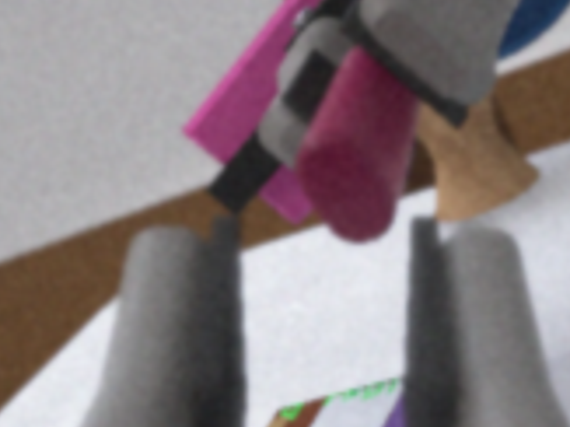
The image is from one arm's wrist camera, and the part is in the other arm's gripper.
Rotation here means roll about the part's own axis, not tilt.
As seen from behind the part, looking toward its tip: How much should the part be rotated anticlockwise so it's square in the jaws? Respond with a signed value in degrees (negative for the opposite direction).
-19

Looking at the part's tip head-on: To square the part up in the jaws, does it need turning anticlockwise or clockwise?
anticlockwise

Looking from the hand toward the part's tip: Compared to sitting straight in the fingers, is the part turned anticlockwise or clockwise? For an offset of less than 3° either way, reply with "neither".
anticlockwise
